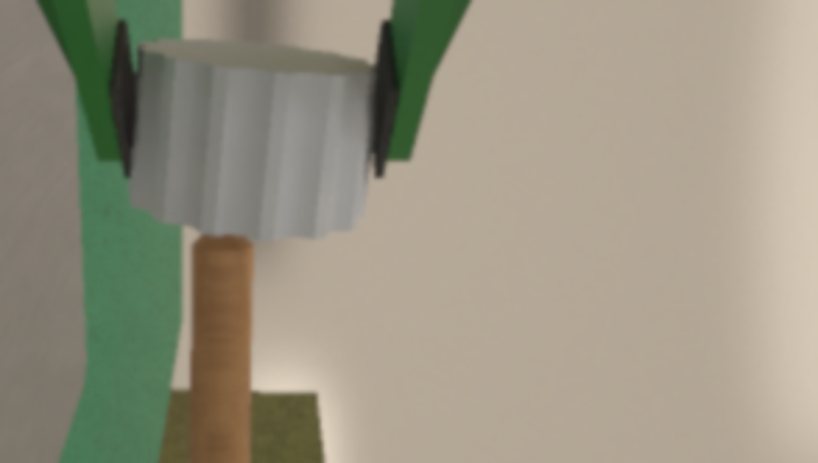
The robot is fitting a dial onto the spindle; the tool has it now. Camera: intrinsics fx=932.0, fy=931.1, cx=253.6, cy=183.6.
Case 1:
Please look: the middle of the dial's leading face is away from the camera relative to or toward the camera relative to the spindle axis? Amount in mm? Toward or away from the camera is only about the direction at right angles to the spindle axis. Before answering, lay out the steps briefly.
Leading end at (245, 203), spindle at (223, 230)
Gap along the axis ≈ 4.2 mm
Pushed straight on, it lands at (245, 233)
Its miss has a component of 2.7 px toward the camera
Scale that way ≈ 1.42 px/mm
Offset = 2.7 / 1.42 = 1.9 mm
Answer: 1.9 mm toward
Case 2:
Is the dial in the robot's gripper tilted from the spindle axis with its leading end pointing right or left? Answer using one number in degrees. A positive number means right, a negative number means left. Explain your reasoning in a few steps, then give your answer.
Leading end at (245, 203)
20 mm back along its center line: (259, 57)
If it were straight, that would be at (249, 56)
The difference has a component of 10.4 px right
At about 7.53 px/mm, that's 10.4 / 7.53 = 1.4 mm
Its tail end leans asin(1.4 / 20) = 4° that way, so its leading end points left
Answer: -4
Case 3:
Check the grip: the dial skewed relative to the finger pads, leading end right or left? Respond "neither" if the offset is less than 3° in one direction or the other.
Left
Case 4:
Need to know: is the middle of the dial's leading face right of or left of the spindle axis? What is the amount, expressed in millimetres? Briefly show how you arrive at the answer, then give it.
Leading end at (245, 203), spindle at (223, 230)
Gap along the axis ≈ 4.2 mm
Pushed straight on, it lands at (245, 233)
Its miss has a component of 22.1 px right
Scale that way ≈ 7.21 px/mm
Offset = 22.1 / 7.21 = 3.1 mm
Answer: 3.1 mm right
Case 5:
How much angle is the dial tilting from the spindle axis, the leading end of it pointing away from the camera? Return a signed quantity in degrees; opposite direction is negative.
6
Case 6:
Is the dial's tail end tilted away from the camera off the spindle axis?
No
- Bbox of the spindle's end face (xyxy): [206, 227, 239, 233]
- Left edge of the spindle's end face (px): (206, 230)
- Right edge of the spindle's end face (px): (240, 230)
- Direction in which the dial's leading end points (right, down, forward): [-0.09, 0.96, 0.25]
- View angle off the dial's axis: 74°
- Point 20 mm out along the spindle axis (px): (225, 86)
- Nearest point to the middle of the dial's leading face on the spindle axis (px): (223, 200)
